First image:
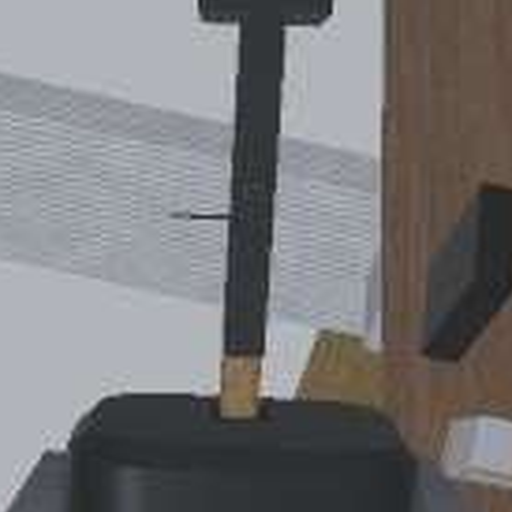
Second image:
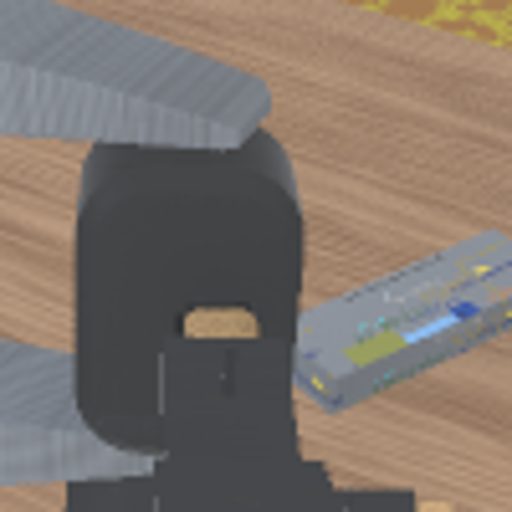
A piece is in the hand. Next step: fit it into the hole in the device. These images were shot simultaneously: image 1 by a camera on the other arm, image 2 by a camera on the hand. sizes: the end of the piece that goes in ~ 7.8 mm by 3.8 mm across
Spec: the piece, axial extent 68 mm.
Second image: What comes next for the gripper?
It's lined up and straight, so push it straight in.
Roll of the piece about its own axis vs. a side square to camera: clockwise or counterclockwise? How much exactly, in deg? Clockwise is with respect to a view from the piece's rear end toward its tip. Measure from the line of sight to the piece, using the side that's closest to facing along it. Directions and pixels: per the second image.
clockwise, 7 degrees
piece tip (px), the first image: (238, 409)
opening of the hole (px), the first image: (239, 410)
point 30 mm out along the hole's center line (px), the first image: (258, 92)
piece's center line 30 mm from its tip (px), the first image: (257, 90)
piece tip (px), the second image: (220, 325)
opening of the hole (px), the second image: (218, 326)
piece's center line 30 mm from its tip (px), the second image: (232, 478)
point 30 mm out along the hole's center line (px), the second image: (230, 478)
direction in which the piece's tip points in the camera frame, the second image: [0.00, -0.62, 0.78]
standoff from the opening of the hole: 0 mm
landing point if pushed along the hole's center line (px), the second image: (220, 325)
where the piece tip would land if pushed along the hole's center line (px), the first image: (238, 410)
